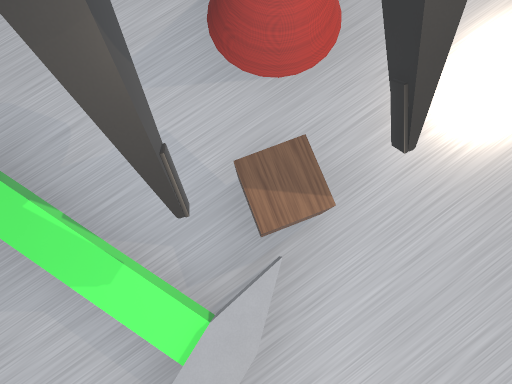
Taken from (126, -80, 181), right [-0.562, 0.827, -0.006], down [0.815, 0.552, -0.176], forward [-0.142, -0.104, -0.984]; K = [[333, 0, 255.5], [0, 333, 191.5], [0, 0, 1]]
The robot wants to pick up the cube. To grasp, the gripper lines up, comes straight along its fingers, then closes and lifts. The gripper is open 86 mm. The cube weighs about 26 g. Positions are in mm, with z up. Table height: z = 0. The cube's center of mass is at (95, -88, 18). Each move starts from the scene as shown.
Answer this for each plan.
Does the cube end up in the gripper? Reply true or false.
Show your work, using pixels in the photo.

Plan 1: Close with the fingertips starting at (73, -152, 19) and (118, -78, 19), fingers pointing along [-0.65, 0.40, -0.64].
Open fingertips: (202, 88) and (271, 239)
Their height above the table: 19 mm
Way in: clear.
The fingers overlap it by 8 mm from their tips.
They meet a corner or a slope.
That's too steep for friction to hold.
Answer: false

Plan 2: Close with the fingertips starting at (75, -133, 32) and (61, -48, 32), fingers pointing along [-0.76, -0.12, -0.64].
Open fingertips: (228, 98) and (396, 173)
Their height above the table: 32 mm
Way in: clear.
The fingers overlap it by 11 mm from their tips.
They meet a corner or a slope.
That's too steep for friction to hold.
Answer: false
